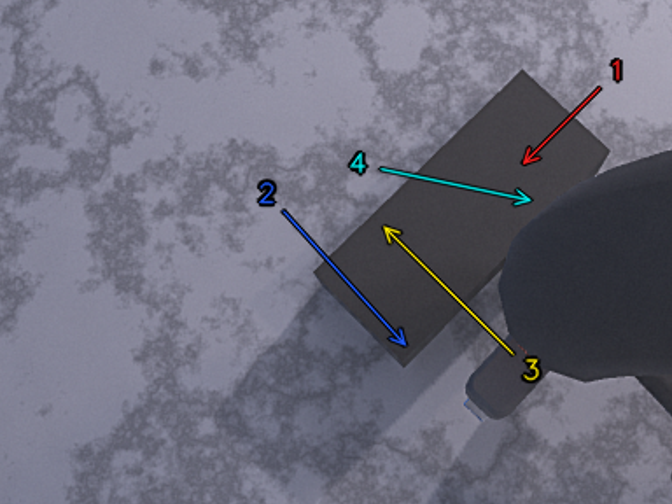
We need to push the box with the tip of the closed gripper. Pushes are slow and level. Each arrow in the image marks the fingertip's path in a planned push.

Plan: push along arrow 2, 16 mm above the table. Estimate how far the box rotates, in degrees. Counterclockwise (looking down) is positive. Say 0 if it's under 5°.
35
